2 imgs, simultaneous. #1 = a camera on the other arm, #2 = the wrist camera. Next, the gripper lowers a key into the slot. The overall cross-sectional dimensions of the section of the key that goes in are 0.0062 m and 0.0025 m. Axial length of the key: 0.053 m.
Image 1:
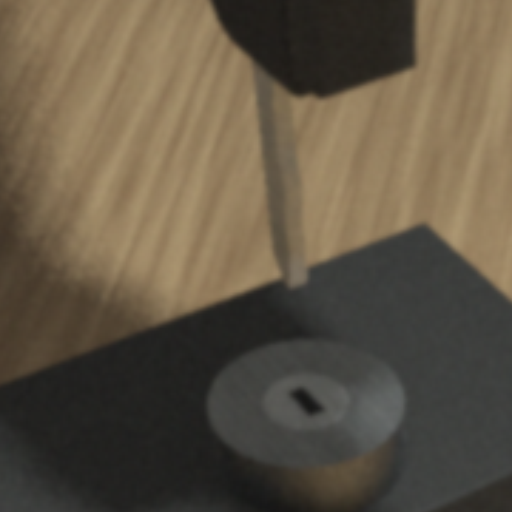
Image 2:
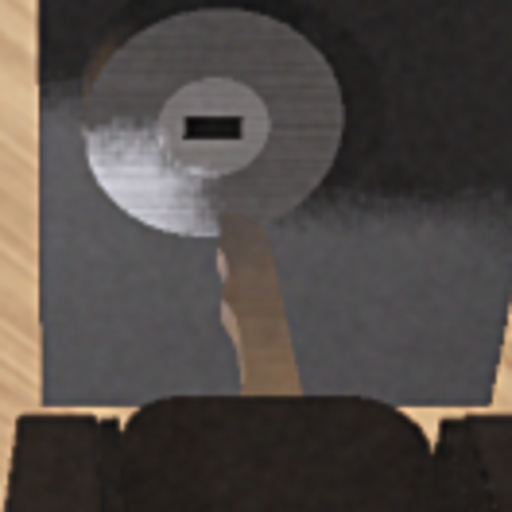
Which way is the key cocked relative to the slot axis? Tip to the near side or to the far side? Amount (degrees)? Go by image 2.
0°
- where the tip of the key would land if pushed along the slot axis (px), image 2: (213, 128)
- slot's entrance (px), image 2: (213, 128)
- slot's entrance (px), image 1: (306, 401)
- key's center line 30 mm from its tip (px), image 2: (266, 423)
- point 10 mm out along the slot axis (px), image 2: (221, 174)
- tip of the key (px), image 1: (295, 281)
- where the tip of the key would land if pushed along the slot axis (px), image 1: (307, 401)
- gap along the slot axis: 19 mm
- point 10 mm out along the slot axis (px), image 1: (300, 341)
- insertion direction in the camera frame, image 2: [0.00, -0.53, 0.85]
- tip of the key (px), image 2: (230, 223)
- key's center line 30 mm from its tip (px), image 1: (272, 51)
